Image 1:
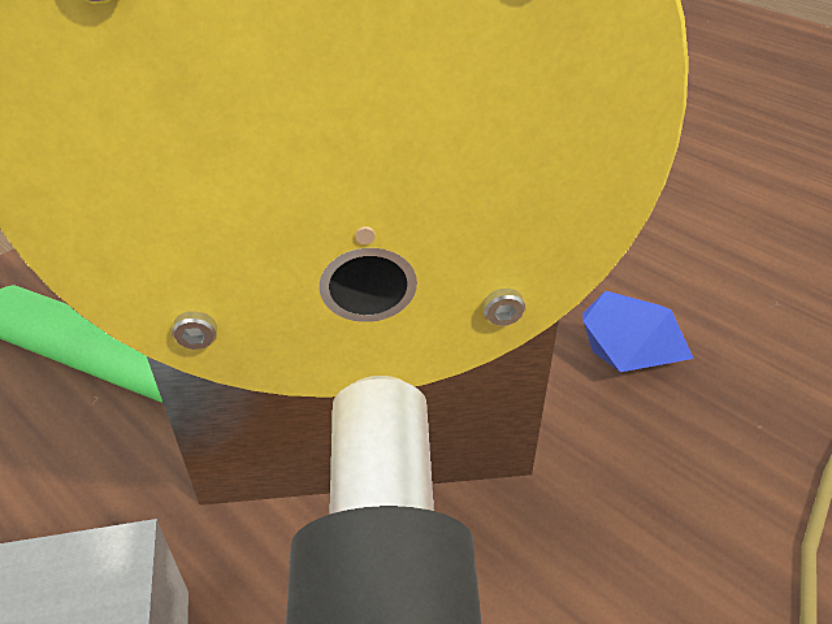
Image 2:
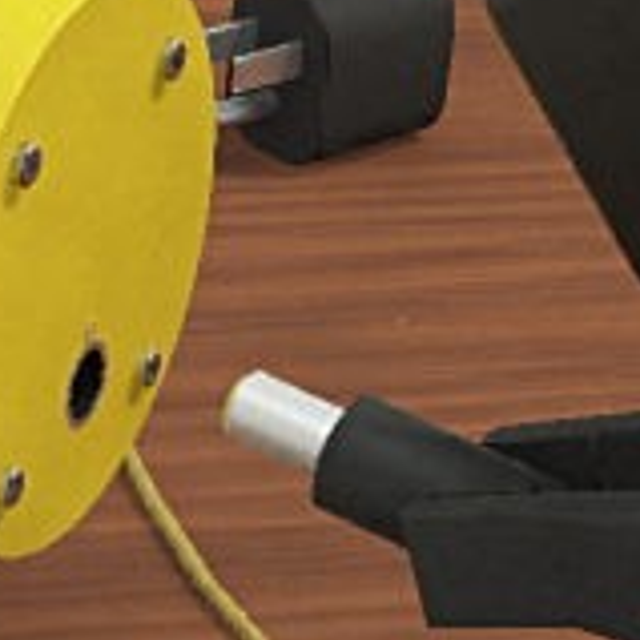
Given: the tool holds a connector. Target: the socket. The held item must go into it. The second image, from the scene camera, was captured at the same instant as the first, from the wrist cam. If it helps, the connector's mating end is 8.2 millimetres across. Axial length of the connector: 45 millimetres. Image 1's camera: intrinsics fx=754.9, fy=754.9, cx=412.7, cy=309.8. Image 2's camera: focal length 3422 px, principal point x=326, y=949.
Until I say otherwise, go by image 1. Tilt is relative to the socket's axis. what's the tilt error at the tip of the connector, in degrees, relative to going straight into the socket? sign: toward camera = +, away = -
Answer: +7°
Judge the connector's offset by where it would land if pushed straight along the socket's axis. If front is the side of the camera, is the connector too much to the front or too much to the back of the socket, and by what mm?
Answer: Too much to the front, 3.6 mm.
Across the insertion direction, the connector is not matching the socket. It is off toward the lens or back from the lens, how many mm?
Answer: Toward the lens, 3.6 mm.
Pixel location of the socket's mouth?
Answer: x=368, y=286
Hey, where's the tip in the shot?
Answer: x=379, y=394
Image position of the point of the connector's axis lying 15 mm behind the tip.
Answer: x=382, y=559
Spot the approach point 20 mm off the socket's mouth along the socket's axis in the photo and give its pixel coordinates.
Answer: x=381, y=430
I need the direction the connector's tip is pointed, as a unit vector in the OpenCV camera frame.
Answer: [-0.05, -0.76, 0.64]
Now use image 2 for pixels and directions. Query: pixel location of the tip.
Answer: x=235, y=401
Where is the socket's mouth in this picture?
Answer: x=86, y=384
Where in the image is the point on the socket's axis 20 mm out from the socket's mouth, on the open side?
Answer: x=242, y=432
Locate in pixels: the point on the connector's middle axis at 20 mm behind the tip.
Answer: x=389, y=472
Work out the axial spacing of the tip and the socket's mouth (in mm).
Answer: 18.8 mm
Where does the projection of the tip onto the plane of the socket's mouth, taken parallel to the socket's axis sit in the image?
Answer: x=88, y=356
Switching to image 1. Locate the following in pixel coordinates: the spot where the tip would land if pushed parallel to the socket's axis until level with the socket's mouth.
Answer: x=367, y=260
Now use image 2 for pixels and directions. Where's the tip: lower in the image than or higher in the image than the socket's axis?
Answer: Higher
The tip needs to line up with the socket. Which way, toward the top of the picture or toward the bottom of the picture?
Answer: Down
